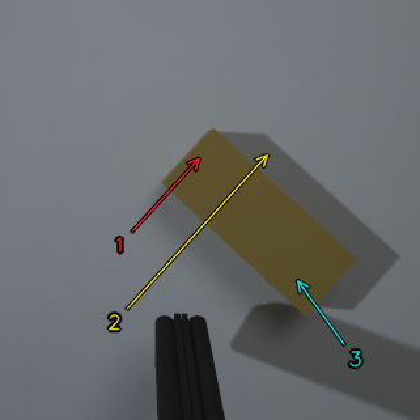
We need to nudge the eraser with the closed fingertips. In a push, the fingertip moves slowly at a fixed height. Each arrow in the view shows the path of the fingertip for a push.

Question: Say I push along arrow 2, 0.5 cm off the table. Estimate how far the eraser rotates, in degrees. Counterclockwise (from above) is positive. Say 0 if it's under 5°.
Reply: -54
